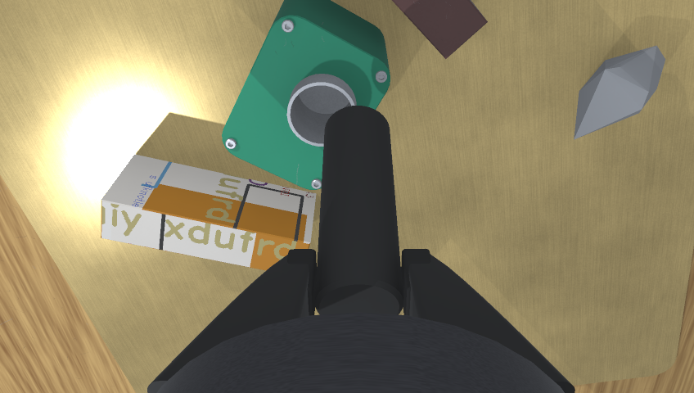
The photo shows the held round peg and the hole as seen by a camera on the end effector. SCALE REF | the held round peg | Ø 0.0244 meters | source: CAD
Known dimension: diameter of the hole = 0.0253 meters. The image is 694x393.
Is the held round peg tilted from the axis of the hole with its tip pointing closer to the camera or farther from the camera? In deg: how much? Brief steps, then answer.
If it were straight, the held round peg would be seen about 25° from end-on
It's seen about 38° from end-on
Its back end leans 38 - 25 = 13° farther from the camera, so its tip points closer to the camera
=> 13° closer

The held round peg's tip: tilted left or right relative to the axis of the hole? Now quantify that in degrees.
1° left

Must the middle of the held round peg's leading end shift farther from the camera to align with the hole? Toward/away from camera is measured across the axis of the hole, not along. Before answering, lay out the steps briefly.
Tip at (357, 130), hole at (321, 115)
Gap along the axis ≈ 16.5 mm
Pushed straight in, it lands at (357, 112)
Its miss has a component of 5.1 px closer to the camera
Scale that way ≈ 2.31 px/mm
Offset = 5.1 / 2.31 = 2.2 mm
=> Yes

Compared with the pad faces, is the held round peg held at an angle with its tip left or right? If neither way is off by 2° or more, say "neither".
neither

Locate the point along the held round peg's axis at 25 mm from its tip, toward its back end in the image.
(357, 175)

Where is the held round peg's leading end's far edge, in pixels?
(354, 152)

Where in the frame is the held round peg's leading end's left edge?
(328, 128)

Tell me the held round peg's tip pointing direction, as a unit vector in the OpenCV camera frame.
[0.01, -0.71, 0.71]

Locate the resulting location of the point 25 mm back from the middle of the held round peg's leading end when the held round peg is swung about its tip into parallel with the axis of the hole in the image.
(357, 162)

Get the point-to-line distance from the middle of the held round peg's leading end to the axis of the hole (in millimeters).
14.2
